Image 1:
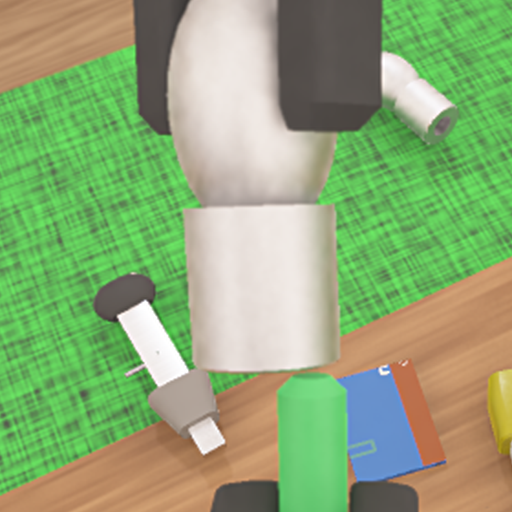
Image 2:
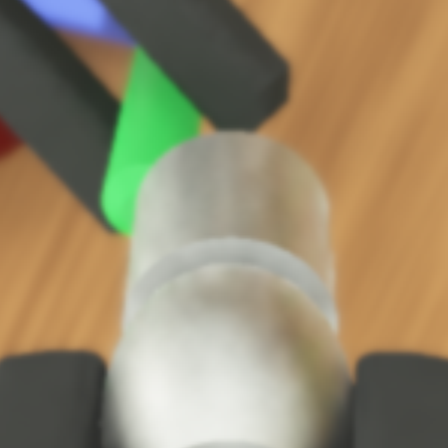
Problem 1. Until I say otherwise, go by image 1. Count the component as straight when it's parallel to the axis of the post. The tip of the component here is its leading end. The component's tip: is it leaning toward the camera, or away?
toward
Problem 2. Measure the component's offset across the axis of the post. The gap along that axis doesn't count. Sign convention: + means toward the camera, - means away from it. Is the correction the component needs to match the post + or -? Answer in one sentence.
The correction is +.
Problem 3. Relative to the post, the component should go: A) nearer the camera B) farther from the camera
A
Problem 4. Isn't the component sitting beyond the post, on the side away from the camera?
Yes
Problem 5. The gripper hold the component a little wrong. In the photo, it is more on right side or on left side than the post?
Left side
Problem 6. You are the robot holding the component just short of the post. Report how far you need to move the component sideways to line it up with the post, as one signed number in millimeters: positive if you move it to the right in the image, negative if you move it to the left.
+4.0 mm
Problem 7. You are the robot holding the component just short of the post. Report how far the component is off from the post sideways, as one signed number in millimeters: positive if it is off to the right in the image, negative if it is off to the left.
-4.0 mm
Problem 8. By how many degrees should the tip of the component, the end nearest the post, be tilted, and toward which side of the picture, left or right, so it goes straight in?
2° to the left
